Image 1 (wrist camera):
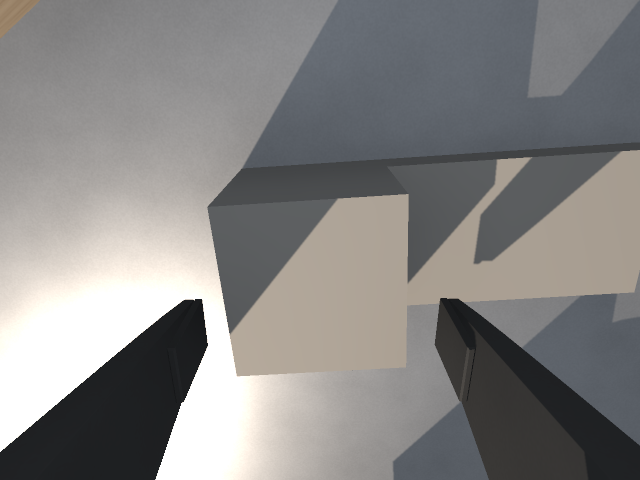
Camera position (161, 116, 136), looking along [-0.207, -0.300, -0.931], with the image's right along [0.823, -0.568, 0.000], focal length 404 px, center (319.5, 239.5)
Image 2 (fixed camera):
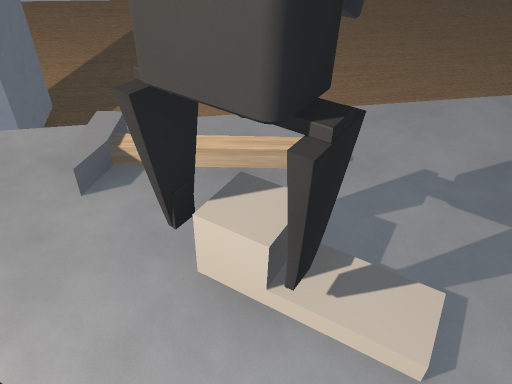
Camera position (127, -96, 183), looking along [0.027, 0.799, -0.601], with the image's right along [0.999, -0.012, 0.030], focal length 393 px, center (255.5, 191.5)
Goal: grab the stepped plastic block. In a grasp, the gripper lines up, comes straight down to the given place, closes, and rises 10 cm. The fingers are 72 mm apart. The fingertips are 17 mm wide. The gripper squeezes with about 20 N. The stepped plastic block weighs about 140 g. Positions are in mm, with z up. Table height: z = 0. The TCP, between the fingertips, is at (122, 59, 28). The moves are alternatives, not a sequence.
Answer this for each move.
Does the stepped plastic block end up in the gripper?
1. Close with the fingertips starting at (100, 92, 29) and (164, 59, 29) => Yes
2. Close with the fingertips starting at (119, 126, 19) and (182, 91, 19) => No
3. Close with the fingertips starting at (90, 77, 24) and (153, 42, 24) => Yes
